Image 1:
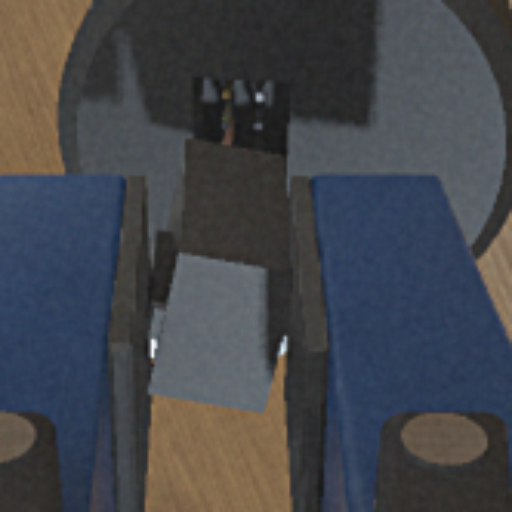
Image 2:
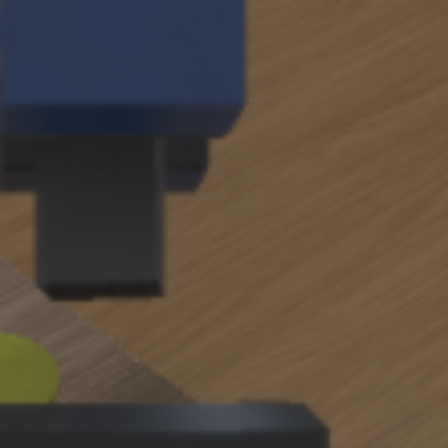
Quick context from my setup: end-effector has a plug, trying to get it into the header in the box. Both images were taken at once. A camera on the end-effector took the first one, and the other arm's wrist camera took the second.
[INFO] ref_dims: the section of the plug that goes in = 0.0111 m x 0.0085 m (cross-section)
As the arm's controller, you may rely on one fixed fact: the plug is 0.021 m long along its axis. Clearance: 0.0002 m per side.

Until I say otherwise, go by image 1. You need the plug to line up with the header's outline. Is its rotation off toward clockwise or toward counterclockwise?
It's off toward clockwise.

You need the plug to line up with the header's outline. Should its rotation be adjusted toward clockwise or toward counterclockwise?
It should be adjusted toward counterclockwise.

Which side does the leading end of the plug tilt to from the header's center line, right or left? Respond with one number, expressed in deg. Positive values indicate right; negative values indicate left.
-6

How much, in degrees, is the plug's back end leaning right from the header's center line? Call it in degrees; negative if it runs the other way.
6

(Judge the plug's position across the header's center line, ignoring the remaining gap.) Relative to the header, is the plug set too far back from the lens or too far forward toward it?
Too far back from the lens, 1.5 mm.

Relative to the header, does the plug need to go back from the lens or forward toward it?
Forward toward the lens, 1.5 mm.

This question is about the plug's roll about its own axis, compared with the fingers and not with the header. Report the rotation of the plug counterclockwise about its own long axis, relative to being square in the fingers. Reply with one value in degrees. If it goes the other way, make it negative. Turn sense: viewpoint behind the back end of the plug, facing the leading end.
-12
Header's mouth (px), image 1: [240, 137]
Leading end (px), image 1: [222, 201]
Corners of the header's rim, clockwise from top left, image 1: [193, 77], [291, 83], [285, 195], [191, 188]
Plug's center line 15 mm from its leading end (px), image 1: [222, 292]
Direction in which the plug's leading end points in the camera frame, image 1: [0.01, -0.48, 0.88]
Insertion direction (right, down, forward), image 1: [0.11, -0.47, 0.87]
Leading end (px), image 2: [101, 293]
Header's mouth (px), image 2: [86, 403]
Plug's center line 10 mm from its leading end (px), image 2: [100, 186]
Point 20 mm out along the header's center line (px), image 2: [85, 186]
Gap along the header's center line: 10.1 mm
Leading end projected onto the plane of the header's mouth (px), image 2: [101, 403]
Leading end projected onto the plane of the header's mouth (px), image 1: [232, 150]
